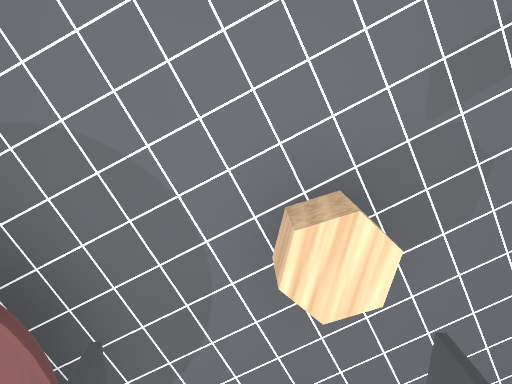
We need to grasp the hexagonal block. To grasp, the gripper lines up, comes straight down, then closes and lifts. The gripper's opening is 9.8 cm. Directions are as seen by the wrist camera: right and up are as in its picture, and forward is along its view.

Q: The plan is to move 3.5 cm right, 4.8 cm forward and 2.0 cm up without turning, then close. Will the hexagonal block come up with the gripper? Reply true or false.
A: true
